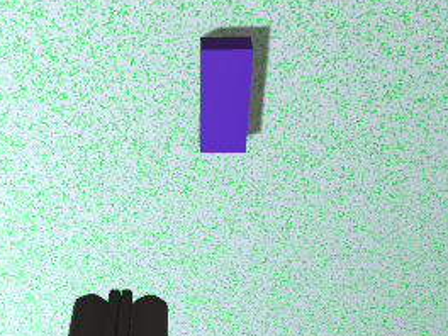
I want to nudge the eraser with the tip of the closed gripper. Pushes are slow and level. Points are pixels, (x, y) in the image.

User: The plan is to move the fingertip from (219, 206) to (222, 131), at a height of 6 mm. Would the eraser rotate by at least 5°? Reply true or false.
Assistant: false
